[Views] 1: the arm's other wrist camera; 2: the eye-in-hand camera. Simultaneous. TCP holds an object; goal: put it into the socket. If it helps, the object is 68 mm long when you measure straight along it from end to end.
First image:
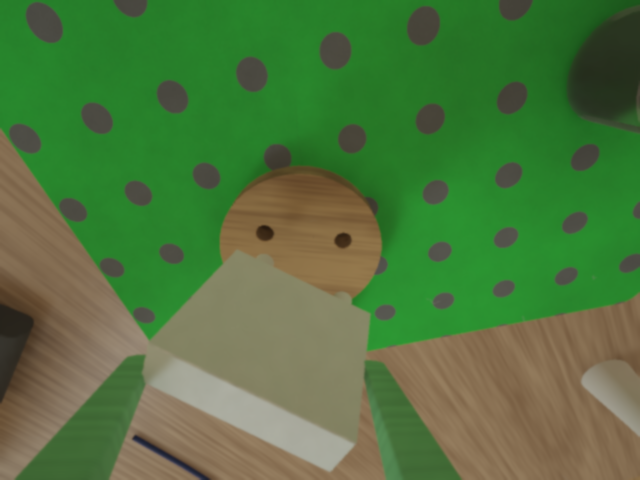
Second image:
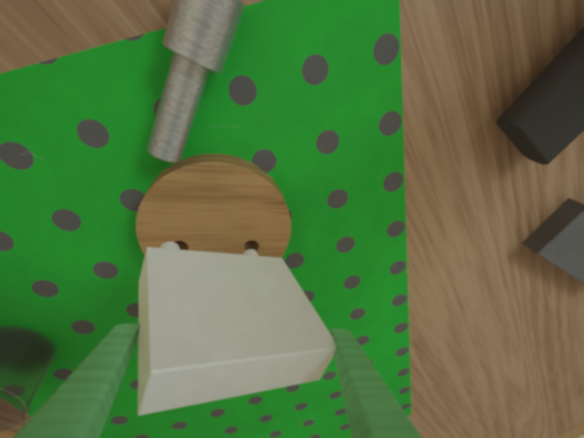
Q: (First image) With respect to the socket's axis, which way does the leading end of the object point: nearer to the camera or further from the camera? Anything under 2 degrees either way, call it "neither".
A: neither

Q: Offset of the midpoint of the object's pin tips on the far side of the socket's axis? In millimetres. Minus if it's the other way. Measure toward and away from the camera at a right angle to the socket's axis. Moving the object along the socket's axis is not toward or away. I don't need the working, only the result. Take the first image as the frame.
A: 11.6

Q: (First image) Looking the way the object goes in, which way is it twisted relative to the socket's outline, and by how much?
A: Clockwise, 16°

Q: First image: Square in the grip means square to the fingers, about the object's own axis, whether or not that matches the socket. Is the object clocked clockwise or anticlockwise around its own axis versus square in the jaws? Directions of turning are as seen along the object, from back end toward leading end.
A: Clockwise

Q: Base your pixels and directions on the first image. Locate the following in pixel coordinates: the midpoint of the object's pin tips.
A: (304, 279)

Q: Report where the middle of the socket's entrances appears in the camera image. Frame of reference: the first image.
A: (304, 237)

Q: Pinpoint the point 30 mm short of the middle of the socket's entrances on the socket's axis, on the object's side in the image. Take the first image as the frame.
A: (302, 270)

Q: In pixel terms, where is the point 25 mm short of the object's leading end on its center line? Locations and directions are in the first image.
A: (288, 314)

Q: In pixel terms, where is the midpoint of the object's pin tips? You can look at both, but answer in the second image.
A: (212, 252)

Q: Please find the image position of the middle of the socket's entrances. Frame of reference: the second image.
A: (216, 247)

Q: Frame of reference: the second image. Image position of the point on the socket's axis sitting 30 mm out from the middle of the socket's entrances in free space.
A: (214, 282)

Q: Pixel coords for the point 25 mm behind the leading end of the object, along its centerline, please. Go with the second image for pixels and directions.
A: (223, 286)

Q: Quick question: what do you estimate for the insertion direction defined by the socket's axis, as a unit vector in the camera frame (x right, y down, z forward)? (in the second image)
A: [-0.19, -0.49, 0.85]

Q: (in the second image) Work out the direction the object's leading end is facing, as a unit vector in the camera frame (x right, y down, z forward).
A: [-0.41, -0.49, 0.77]

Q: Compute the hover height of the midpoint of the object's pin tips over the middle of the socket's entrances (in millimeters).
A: 20.9

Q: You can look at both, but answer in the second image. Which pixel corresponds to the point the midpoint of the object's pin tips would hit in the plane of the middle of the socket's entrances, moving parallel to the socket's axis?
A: (213, 230)

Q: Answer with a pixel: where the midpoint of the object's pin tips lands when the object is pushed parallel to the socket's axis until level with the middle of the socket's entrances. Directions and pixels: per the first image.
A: (304, 256)

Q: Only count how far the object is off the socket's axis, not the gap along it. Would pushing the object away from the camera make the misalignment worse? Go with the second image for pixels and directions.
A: No
